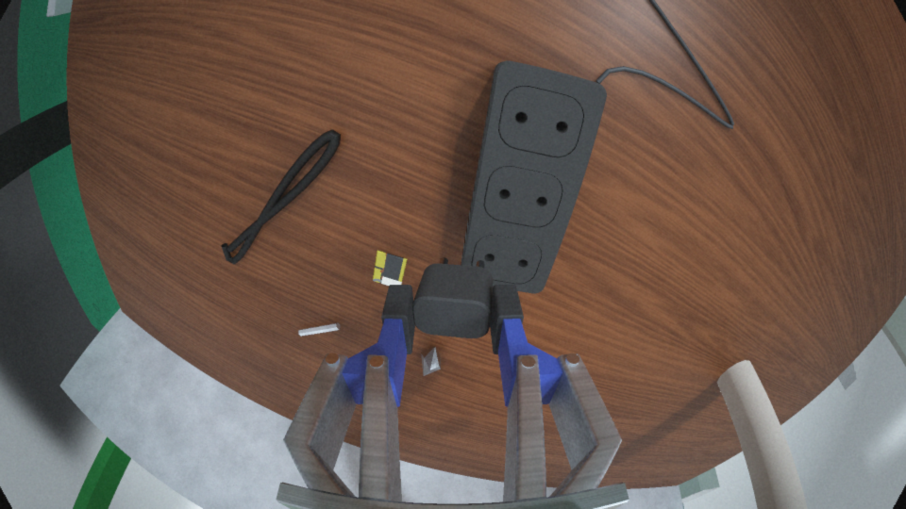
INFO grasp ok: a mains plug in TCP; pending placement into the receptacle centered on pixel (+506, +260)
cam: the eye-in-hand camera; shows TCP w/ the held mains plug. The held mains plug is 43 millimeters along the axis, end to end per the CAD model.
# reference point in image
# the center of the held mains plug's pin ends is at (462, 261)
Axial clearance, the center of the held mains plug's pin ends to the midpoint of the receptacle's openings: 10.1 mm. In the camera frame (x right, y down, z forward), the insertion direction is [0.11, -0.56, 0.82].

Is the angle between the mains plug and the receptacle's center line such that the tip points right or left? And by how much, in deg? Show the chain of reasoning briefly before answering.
Tip at (462, 261)
30 mm back along its center line: (454, 299)
If it were straight, that would be at (456, 301)
The difference has a component of 1.8 px left
At about 2.25 px/mm, that's 1.8 / 2.25 = 0.8 mm
Its rear end leans asin(0.8 / 30) = 2° that way, so its tip points right
Answer: 2° right

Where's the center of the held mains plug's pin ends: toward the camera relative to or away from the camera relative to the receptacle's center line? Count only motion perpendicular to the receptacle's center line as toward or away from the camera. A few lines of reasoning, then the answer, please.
Tip at (462, 261), receptacle at (506, 260)
Gap along the axis ≈ 10.1 mm
Pushed straight in, it lands at (463, 251)
Its miss has a component of 8.0 px toward the camera
Scale that way ≈ 1.5 px/mm
Offset = 8.0 / 1.5 = 5.3 mm
Answer: Toward

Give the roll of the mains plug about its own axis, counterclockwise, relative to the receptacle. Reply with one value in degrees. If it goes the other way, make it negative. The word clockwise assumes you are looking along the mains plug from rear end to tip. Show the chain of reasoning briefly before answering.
Across its tip, its midline runs from (440, 260) to (484, 263)
Matched to the receptacle, that would run from (440, 257) to (484, 265)
So it's rolled about 8° counterclockwise
Answer: 8

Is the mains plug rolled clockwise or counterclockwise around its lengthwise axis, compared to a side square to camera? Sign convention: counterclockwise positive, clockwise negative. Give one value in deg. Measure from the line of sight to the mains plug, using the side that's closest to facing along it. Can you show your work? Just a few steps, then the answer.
Across its tip, its midline runs from (440, 260) to (484, 263)
Square to the camera, that would run from (440, 257) to (484, 266)
So it's rolled about 8° counterclockwise
Answer: 8

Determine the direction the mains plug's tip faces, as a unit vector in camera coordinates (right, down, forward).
[0.14, -0.54, 0.83]

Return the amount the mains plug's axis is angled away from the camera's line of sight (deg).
35

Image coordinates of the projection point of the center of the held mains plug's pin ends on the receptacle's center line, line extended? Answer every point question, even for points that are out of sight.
(506, 271)
